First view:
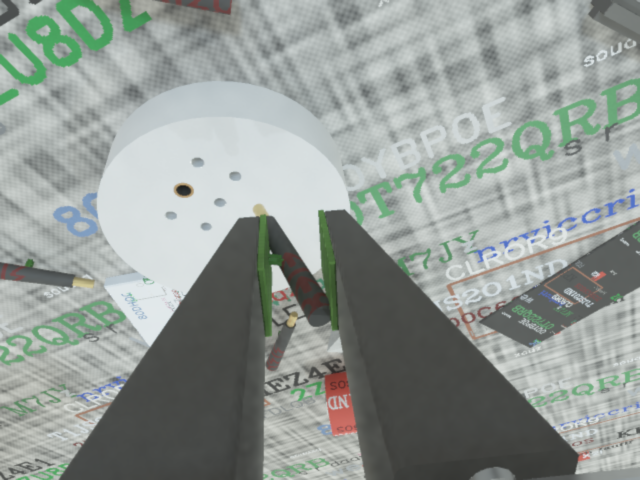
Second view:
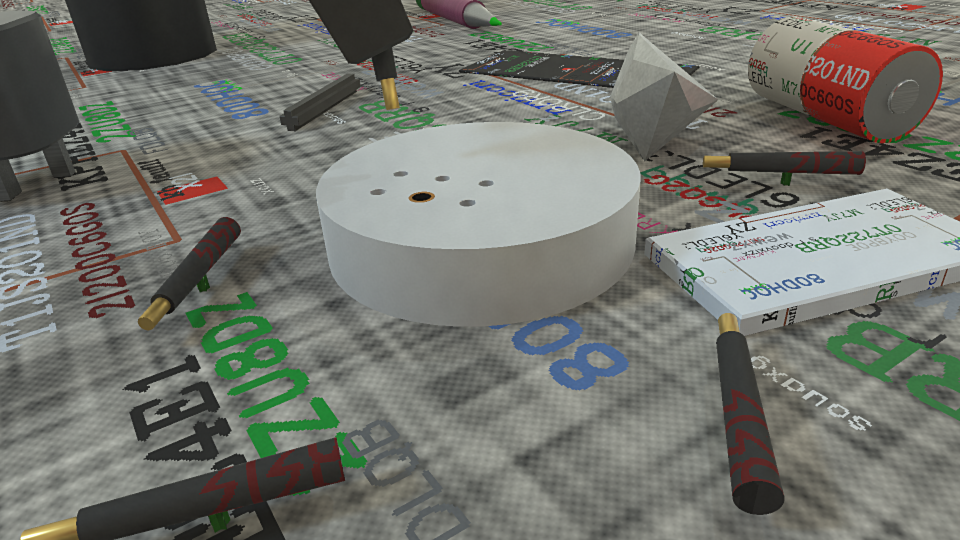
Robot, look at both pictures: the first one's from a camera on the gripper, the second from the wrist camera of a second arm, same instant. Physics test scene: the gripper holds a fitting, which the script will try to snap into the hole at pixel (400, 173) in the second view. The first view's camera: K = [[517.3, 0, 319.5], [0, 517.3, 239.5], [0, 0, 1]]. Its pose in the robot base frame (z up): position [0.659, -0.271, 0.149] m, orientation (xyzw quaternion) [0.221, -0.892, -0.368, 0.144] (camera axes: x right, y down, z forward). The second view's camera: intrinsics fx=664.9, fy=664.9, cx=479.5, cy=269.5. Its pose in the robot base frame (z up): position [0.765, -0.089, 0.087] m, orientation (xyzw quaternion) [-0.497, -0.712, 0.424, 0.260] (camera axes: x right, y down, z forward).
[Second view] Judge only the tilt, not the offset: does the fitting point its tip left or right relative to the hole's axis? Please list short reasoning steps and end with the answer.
Tip at (393, 109)
10 mm back along its center line: (385, 70)
If it were straight, that would be at (388, 70)
The difference has a component of 3.2 px left
At about 3.88 px/mm, that's 3.2 / 3.88 = 0.8 mm
Its back end leans asin(0.8 / 10) = 5° that way, so its tip points right
Answer: Right

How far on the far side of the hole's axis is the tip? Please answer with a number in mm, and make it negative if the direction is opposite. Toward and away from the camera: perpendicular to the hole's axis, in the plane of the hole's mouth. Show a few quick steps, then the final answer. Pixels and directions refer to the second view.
The second view: tip at (393, 109), hole at (400, 173)
The first view: tip at (258, 208), hole at (235, 176)
Let g be the gap along the axis, d the offset away from the second view's camera, and s the offset to the right in the second view
s ≈ 0.0 mm
In the second view it looks 17.1 mm out along the axis: 0.93 g + 0.37 d = 17.1
In the first view it looks 7.0 mm across the axis (right is positive): 0.99 d + 0.14 s = 7.0
Solving: g = 15.6 mm, d = 7.1 mm
Answer: 7.1

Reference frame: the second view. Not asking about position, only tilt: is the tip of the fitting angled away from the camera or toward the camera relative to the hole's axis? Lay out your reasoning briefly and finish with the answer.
If it were straight, the fitting would be seen about 74° from end-on
It's seen about 93° from end-on
Its back end leans 93 - 74 = 19° away from the camera, so its tip points toward the camera
Answer: Toward
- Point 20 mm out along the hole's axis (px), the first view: (233, 220)
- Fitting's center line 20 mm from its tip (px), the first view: (282, 249)
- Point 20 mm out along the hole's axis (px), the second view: (391, 99)
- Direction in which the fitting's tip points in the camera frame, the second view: [0.18, 0.96, 0.21]
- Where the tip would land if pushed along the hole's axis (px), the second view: (399, 164)
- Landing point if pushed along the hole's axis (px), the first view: (257, 175)

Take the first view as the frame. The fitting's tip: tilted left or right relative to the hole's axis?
Left
